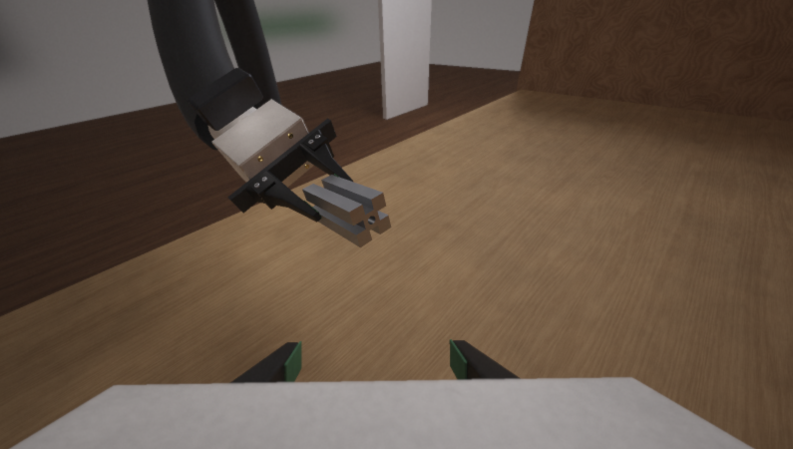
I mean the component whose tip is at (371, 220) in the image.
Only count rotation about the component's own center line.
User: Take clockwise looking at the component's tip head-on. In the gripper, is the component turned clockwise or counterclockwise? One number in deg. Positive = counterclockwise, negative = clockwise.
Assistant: -16
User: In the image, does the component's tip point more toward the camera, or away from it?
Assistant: Toward
